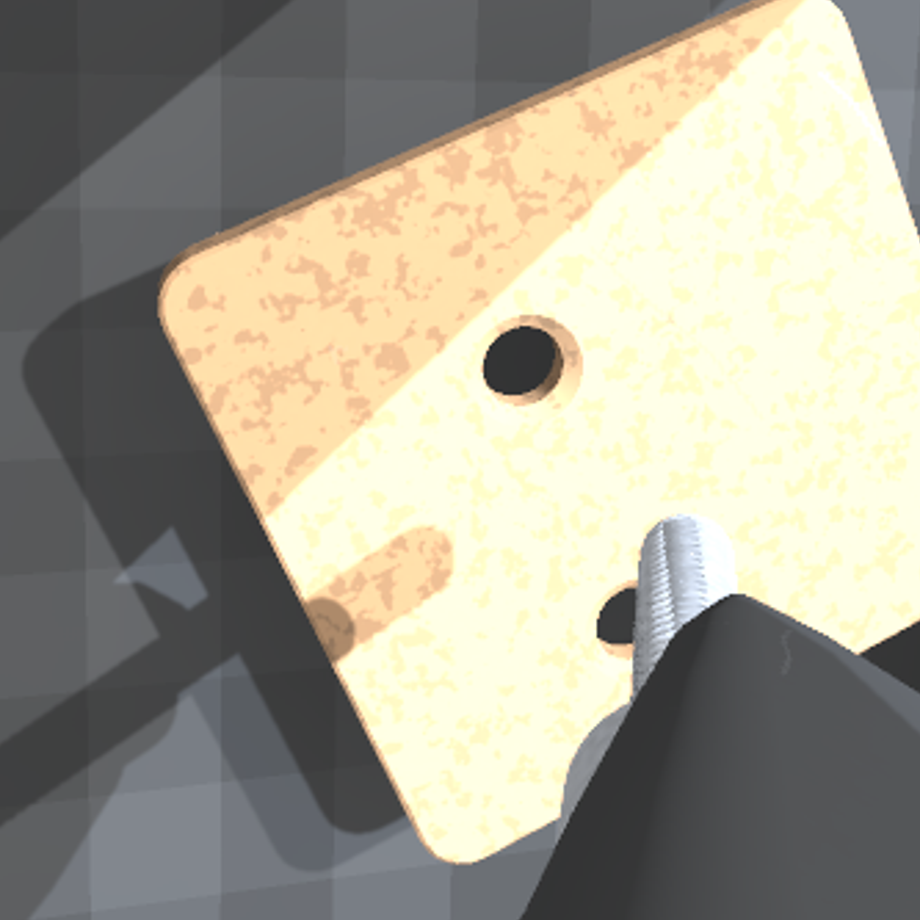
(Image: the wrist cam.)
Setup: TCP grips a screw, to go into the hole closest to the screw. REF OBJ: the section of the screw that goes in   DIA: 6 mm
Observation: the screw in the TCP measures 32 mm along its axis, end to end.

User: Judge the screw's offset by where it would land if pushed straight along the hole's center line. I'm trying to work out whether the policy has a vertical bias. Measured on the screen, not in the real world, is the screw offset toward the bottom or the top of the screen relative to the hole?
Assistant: Bottom

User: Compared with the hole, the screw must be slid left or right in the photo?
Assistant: Left

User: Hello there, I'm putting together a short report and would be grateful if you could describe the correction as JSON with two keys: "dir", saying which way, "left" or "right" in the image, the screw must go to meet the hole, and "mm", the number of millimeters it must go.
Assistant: {"dir": "left", "mm": 3}

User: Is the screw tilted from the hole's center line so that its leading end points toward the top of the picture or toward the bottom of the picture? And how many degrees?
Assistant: up, 1°

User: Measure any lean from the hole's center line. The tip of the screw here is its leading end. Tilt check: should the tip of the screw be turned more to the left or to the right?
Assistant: left

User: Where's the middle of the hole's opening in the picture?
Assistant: [526, 370]

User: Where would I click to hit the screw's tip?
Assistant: [686, 556]

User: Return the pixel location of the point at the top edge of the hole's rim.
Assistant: [526, 330]

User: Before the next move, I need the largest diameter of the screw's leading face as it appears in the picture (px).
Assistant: 94 px

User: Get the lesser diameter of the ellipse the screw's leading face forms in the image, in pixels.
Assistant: 86 px

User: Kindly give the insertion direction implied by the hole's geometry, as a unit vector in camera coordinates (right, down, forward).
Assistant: [-0.32, -0.19, 0.93]

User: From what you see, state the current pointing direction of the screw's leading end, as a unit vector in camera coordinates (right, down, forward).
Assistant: [0.00, -0.22, 0.98]

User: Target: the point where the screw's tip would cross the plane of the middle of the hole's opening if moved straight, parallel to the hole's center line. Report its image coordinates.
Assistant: [559, 401]

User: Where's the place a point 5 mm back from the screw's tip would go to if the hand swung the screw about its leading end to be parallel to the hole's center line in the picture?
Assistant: [713, 589]
